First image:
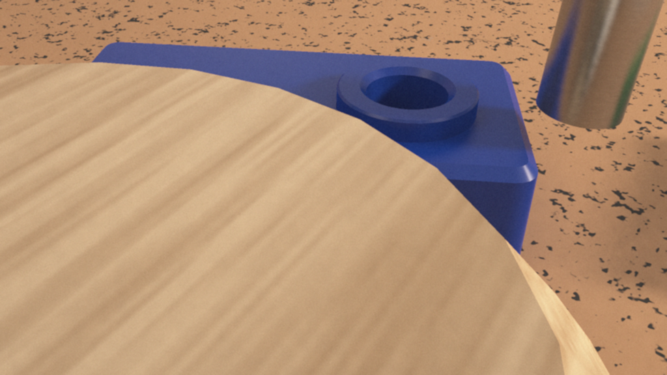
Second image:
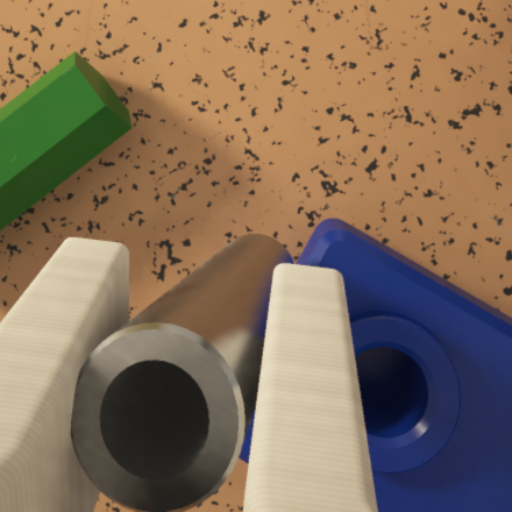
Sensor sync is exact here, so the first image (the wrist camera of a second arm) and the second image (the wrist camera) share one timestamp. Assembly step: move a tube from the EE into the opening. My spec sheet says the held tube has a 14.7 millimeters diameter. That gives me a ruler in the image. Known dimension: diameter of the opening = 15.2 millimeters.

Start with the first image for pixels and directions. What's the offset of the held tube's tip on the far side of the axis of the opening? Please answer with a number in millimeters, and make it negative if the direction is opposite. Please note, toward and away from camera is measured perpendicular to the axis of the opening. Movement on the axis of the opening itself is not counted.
-0.9
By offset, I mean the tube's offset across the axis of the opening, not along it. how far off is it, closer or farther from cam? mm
closer, 0.9 mm
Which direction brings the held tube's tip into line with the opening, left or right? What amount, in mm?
Left, 30.0 mm
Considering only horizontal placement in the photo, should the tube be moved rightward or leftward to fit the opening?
It should be moved leftward.
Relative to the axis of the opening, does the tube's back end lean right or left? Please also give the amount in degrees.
Right, 3.0°
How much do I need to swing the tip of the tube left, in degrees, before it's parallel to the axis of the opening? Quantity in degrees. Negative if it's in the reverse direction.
-3.0
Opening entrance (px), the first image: [407, 86]
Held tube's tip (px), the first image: [578, 108]
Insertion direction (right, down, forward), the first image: [-0.02, 0.83, 0.56]
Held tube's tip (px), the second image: [255, 275]
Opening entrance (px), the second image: [385, 394]
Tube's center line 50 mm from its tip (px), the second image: [194, 361]
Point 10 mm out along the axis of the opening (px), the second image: [393, 417]
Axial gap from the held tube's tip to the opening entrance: 0.6 mm
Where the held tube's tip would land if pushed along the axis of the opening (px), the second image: [255, 275]
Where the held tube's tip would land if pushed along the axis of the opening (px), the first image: [578, 111]
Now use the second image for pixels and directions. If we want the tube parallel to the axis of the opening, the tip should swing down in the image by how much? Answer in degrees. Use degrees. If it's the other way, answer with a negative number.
-0.6
